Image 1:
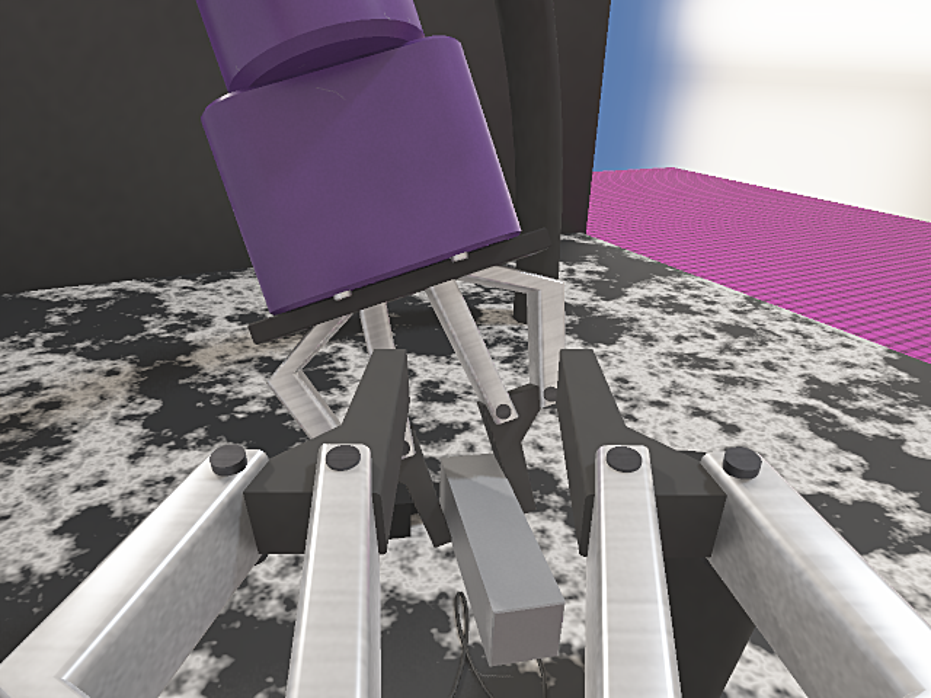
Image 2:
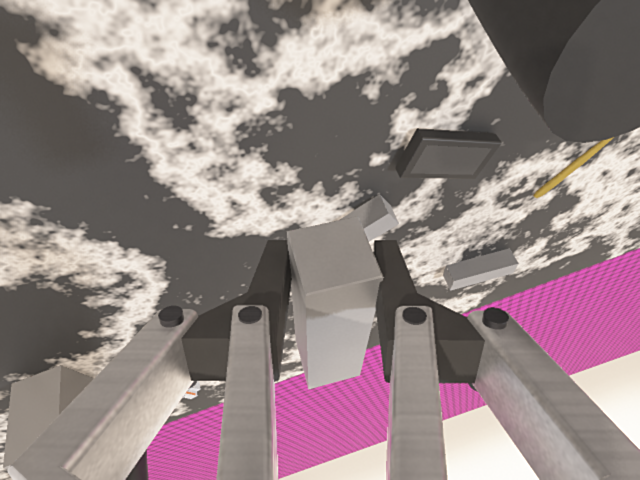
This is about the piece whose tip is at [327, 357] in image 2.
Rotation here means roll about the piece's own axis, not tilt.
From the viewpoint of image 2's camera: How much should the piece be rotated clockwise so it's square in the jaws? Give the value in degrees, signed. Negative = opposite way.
16
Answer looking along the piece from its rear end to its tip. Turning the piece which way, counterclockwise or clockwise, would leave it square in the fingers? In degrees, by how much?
clockwise, 16°
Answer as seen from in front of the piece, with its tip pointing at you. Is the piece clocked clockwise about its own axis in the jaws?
yes
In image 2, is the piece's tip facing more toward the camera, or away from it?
away
